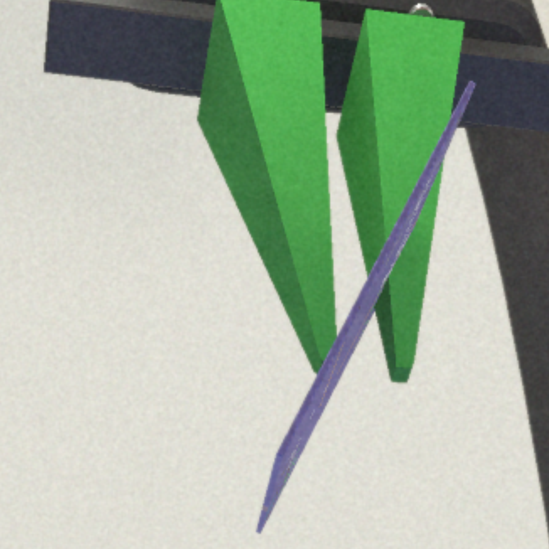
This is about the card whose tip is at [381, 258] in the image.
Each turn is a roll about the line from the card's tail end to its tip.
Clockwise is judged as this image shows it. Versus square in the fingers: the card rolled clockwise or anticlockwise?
clockwise
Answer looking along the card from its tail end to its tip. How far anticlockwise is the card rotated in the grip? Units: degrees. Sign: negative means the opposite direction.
24
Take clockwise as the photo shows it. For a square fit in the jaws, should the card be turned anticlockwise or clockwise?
anticlockwise
